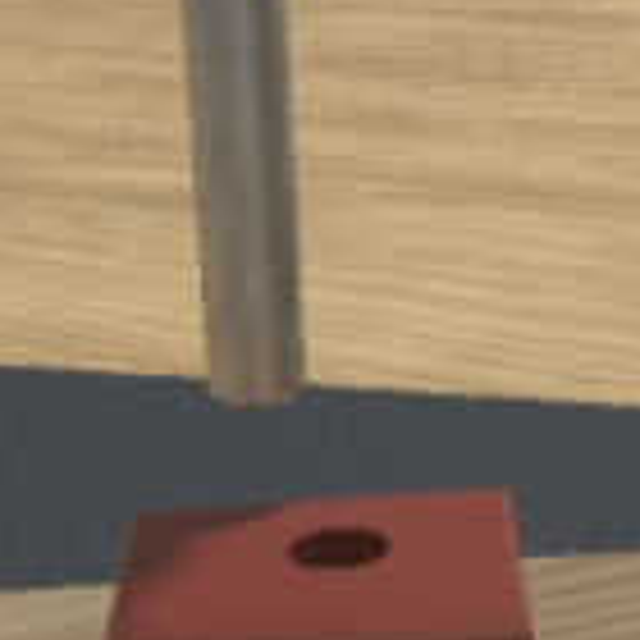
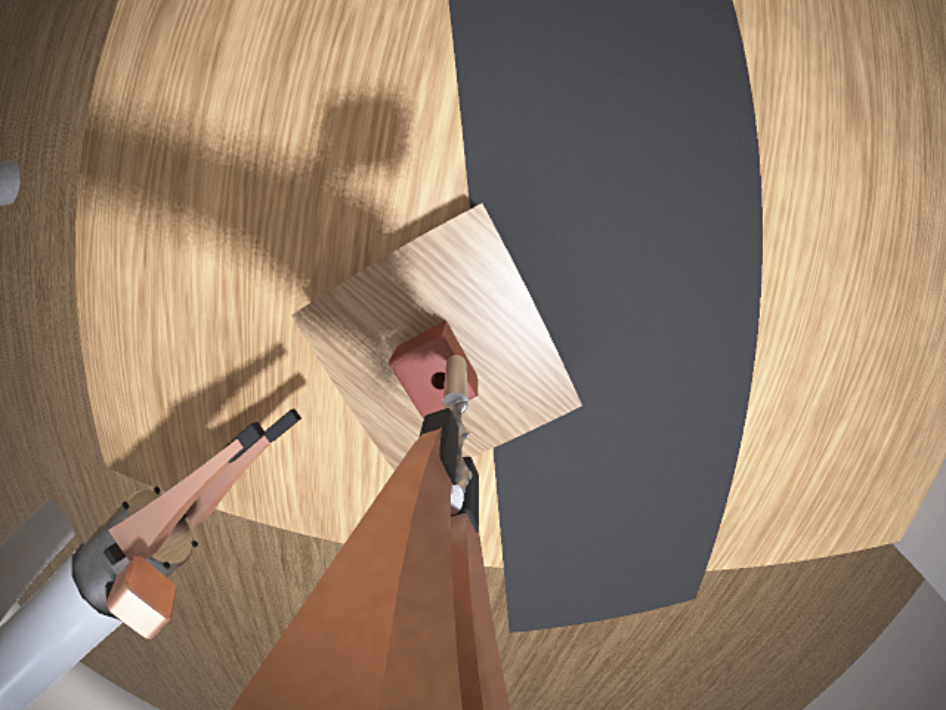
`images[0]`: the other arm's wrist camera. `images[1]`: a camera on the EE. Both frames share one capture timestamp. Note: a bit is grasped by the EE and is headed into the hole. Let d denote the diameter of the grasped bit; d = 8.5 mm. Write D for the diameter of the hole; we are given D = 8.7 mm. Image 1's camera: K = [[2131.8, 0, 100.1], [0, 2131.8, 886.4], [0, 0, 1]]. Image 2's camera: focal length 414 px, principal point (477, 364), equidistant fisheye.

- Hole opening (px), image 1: (338, 548)
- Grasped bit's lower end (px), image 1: (258, 394)
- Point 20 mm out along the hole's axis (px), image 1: (324, 312)
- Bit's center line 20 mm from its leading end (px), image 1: (243, 155)
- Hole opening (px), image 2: (440, 380)
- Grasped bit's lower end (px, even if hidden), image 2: (456, 364)
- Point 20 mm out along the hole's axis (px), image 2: (436, 398)
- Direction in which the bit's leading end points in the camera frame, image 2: [-0.04, -0.33, 0.94]
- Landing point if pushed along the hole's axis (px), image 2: (457, 356)
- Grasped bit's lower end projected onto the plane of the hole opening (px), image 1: (266, 497)
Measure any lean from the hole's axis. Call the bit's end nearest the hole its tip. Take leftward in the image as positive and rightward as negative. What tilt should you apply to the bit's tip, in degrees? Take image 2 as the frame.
-2°
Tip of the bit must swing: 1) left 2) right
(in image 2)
2
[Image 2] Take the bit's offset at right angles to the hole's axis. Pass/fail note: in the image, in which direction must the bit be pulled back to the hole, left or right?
Left
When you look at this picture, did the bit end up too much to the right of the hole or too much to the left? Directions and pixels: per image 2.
right
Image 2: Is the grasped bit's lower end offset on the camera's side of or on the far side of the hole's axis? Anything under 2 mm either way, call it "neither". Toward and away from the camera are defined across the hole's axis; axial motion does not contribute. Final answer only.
Camera's side
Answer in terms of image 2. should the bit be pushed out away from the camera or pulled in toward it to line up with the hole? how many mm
pushed out away from the camera, 12.4 mm
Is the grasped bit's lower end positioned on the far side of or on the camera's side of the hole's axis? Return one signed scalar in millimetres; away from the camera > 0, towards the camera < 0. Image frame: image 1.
12.3
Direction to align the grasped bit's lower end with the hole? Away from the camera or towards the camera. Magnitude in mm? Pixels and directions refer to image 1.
12.3 mm towards
